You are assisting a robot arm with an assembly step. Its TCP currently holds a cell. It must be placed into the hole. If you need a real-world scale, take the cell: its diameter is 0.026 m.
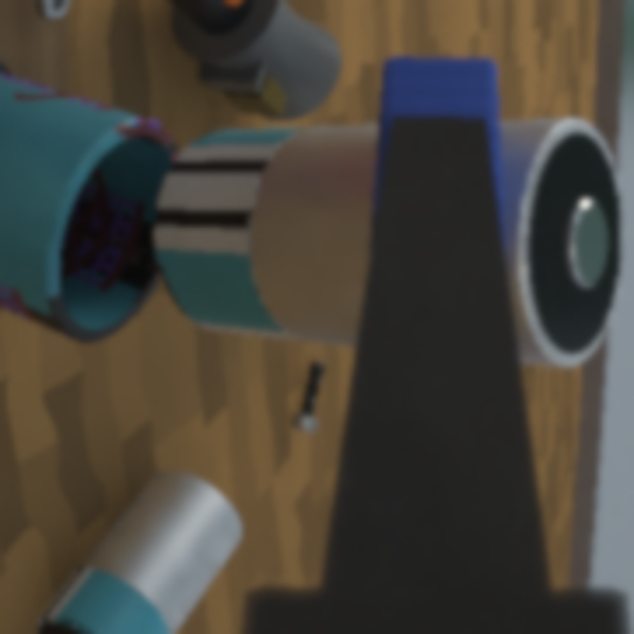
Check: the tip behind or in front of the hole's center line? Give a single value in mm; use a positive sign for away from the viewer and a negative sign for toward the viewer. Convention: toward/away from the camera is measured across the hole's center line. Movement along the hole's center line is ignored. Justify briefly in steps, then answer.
Tip at (225, 230), hole at (121, 233)
Gap along the axis ≈ 12.8 mm
Pushed straight in, it lands at (145, 203)
Its miss has a component of 12.5 px away from the viewer
Scale that way ≈ 3.81 px/mm
Offset = 12.5 / 3.81 = 3.3 mm
So: 3.3

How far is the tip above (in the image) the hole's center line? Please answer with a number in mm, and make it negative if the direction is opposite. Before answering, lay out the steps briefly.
Tip at (225, 230), hole at (121, 233)
Gap along the axis ≈ 12.8 mm
Pushed straight in, it lands at (145, 203)
Its miss has a component of 36.2 px toward the top of the picture
Scale that way ≈ 7.51 px/mm
Offset = 36.2 / 7.51 = 4.8 mm
So: 4.8

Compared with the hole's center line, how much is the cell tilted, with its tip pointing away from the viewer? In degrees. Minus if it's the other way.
18

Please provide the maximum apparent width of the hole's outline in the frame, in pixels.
201 px

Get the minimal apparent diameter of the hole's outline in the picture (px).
104 px

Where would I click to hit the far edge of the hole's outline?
(167, 247)

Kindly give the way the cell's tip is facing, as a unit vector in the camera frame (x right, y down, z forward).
[-0.87, 0.00, 0.50]

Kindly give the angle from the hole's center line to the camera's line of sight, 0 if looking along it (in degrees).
59°

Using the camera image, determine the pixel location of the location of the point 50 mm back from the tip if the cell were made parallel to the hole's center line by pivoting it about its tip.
(596, 351)

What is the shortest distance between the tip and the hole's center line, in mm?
5.8 mm
